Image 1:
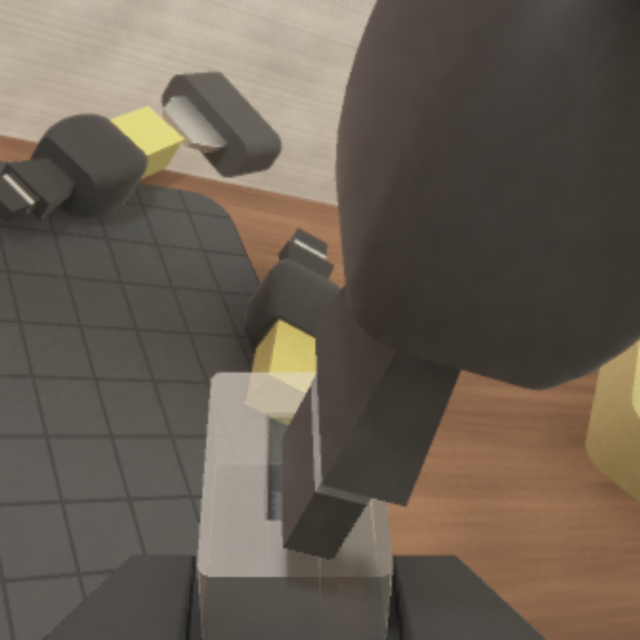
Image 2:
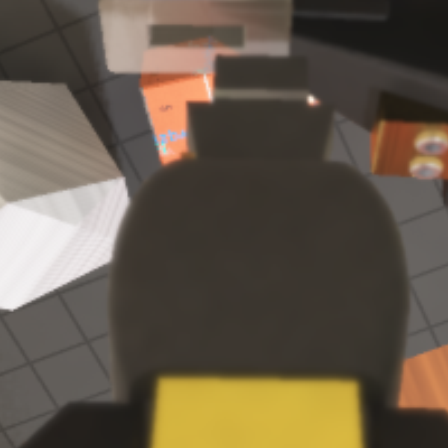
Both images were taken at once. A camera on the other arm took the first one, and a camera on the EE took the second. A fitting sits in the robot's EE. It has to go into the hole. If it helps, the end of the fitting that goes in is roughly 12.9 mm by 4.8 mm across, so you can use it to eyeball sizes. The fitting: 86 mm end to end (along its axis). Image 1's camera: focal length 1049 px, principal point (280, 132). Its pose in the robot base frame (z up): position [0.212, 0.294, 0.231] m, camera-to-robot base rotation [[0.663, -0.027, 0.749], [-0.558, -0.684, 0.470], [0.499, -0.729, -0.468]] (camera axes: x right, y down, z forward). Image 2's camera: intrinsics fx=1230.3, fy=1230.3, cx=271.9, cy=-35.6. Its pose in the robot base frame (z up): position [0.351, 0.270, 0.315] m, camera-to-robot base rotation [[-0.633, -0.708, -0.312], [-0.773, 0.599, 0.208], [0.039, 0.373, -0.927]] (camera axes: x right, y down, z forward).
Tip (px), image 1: (304, 498)
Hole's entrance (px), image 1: (293, 463)
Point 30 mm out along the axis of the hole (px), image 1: (295, 237)
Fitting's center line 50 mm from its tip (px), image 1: (557, 57)
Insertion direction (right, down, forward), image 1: [0.00, 0.85, 0.53]
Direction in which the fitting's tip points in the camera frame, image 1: [-0.36, 0.81, 0.47]
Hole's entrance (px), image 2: (196, 37)
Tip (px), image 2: (260, 68)
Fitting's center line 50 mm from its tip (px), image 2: (257, 346)
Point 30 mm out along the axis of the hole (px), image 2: (190, 229)
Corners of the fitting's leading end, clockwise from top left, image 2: (217, 54), (304, 56), (303, 82), (217, 80)
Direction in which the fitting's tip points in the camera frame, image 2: [0.00, -0.52, 0.86]
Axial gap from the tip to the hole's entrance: 6 mm
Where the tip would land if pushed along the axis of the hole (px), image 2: (260, 34)
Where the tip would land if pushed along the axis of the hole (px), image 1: (303, 538)
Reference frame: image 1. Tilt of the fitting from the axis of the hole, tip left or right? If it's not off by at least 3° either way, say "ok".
Left
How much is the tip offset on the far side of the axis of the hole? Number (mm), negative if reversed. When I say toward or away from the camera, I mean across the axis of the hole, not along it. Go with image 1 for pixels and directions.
-9
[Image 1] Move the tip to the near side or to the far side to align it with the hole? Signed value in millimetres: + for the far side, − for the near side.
9
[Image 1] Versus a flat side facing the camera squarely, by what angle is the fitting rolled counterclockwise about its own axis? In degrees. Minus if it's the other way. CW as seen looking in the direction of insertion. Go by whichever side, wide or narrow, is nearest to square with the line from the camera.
25
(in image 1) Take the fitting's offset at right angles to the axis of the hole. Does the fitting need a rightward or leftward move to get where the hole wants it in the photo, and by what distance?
Leftward, 1 mm
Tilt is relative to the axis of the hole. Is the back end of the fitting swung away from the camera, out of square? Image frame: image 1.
Yes
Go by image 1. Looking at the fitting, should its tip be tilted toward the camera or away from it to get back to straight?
away
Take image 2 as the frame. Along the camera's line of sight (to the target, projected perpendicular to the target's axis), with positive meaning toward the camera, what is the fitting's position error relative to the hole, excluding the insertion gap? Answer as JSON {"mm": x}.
{"mm": 1}
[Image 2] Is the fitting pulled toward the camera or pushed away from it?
pulled
